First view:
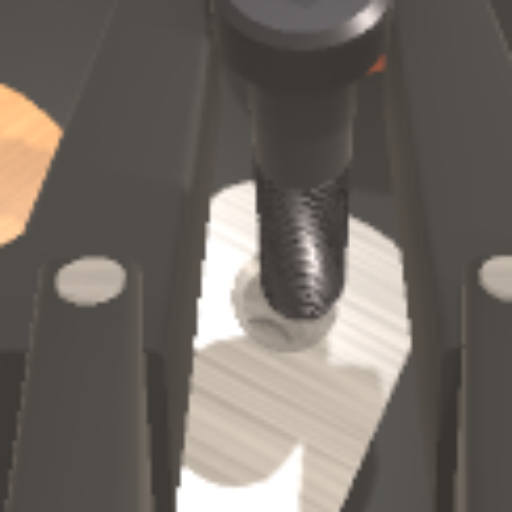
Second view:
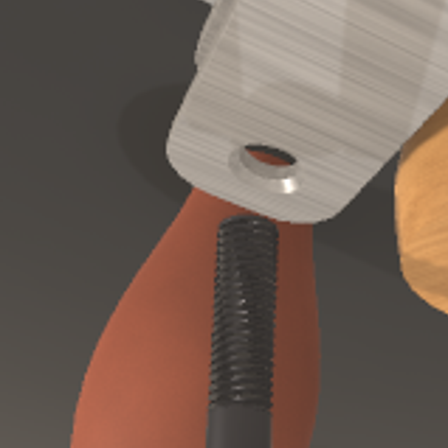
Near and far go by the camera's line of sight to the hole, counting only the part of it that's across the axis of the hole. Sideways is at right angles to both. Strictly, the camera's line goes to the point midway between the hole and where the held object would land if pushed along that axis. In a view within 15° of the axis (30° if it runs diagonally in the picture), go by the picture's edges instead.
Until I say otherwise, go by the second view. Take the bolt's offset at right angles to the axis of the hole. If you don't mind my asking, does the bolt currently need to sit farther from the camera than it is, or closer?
farther

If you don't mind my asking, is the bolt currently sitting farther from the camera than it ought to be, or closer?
closer

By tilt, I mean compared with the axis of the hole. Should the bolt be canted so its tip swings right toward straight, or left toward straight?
Right

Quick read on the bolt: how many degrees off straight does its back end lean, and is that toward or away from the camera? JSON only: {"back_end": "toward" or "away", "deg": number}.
{"back_end": "away", "deg": 1.9}

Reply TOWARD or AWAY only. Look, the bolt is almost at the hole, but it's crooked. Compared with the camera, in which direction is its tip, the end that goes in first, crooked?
TOWARD

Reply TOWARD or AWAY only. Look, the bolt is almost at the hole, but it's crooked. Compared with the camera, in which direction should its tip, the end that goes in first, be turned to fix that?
AWAY
